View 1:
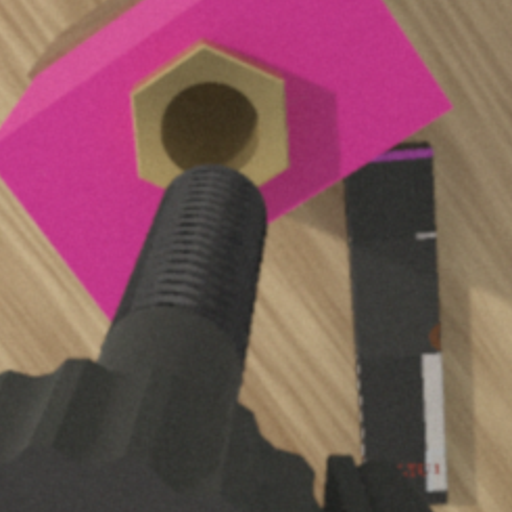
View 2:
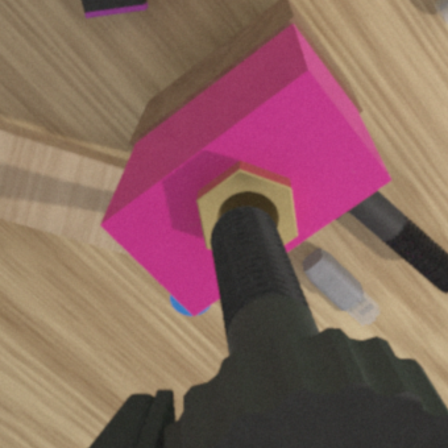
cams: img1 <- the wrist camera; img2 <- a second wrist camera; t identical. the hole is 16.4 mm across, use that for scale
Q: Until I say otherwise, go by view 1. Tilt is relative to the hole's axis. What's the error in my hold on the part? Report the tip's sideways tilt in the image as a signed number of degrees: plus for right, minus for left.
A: 7°

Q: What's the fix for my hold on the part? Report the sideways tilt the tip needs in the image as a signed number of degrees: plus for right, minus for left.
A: -7°

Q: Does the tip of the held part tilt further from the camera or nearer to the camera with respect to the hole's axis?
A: nearer

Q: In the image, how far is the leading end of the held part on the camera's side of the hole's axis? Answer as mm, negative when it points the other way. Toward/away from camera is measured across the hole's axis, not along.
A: -6

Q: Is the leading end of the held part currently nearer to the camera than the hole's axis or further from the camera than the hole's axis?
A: further
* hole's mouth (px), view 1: [210, 131]
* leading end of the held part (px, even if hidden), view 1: [214, 212]
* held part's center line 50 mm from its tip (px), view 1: [157, 413]
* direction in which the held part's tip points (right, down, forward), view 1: [0.21, -0.33, 0.92]
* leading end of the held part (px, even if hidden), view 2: [244, 236]
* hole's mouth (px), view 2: [248, 219]
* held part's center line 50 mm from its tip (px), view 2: [279, 362]
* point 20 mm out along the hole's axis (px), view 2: [248, 258]
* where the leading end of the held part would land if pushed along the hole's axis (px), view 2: [244, 197]
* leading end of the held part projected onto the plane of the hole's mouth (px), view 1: [213, 169]
